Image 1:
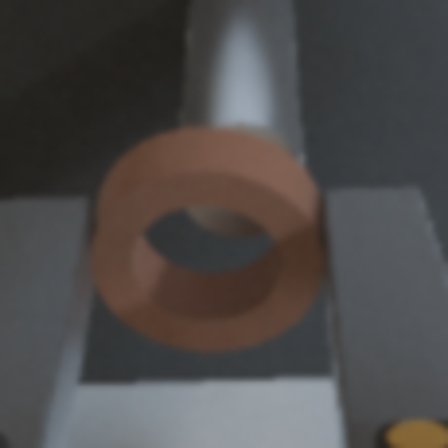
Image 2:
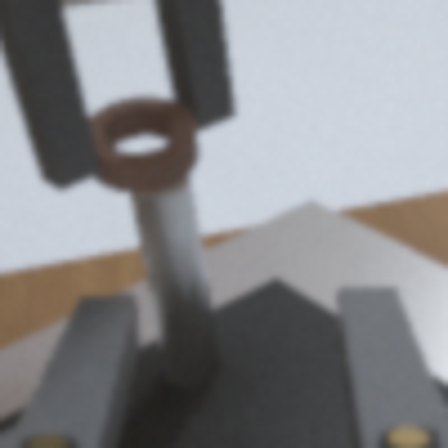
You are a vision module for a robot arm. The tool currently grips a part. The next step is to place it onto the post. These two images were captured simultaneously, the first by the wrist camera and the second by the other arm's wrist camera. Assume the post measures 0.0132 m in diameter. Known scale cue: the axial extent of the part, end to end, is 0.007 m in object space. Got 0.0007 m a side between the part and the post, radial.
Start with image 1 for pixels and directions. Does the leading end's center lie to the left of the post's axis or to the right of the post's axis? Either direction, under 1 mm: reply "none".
Left
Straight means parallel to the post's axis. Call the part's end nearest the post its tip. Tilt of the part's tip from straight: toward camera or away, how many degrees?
Toward, 12°
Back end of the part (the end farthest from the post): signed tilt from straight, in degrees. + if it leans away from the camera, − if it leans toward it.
12°
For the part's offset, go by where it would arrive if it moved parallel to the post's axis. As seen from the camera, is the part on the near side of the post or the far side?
far
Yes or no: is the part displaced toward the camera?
No
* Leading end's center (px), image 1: (209, 217)
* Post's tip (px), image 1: (240, 181)
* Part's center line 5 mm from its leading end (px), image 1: (207, 249)
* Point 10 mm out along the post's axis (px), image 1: (240, 225)
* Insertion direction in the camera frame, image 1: [0.06, -0.42, 0.90]
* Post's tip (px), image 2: (159, 182)
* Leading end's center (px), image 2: (142, 159)
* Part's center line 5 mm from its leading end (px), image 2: (140, 139)
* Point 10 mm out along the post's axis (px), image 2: (151, 138)
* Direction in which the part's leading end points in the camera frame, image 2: [0.06, 0.73, 0.68]
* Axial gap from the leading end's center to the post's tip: 7 mm
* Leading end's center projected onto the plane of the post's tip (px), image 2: (148, 188)
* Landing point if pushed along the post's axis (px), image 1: (210, 187)
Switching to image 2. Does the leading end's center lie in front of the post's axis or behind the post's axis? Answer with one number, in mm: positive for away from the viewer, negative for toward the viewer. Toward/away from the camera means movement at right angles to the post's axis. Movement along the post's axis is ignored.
-2
